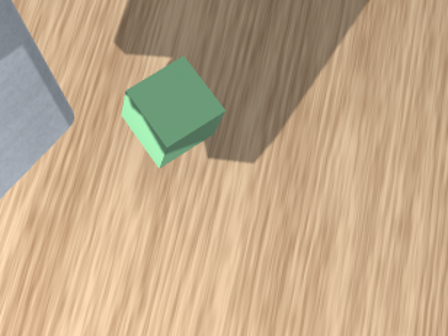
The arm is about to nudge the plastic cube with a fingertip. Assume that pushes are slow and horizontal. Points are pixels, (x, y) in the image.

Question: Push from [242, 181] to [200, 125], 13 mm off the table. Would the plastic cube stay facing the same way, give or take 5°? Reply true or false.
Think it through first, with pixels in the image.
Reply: In the image, it goes mostly up.
The center of mass is at [171, 113].
The push's line passes right of the center of mass.
Pushing up, right of the center of mass, turns it counterclockwise.
Answer: false
